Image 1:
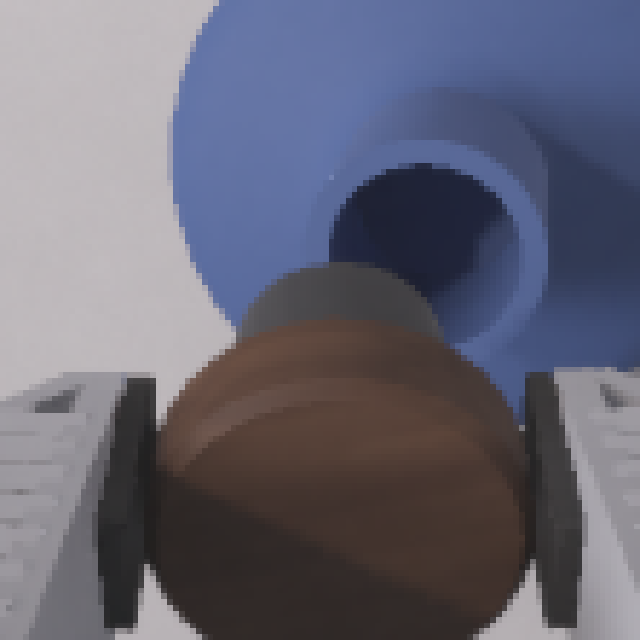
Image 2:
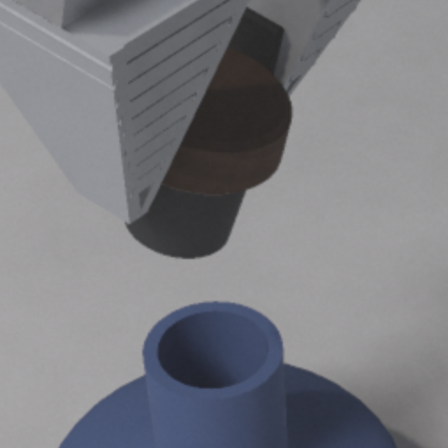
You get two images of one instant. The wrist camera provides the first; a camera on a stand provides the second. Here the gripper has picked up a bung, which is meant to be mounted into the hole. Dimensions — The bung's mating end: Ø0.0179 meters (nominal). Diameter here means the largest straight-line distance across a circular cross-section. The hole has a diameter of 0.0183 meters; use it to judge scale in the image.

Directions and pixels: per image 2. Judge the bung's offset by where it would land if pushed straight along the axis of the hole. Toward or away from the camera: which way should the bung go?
Away from the camera
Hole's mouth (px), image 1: (424, 258)
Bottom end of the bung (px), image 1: (339, 352)
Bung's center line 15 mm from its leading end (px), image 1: (339, 467)
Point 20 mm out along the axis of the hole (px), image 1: (404, 330)
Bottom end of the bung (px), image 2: (177, 222)
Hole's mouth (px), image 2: (213, 348)
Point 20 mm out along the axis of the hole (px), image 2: (204, 256)
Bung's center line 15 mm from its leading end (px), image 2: (193, 142)
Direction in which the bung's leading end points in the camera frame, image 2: [-0.26, 0.65, 0.72]
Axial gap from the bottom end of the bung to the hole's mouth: 29 mm
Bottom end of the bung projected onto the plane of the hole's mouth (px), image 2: (192, 361)
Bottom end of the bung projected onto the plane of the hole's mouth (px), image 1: (380, 244)
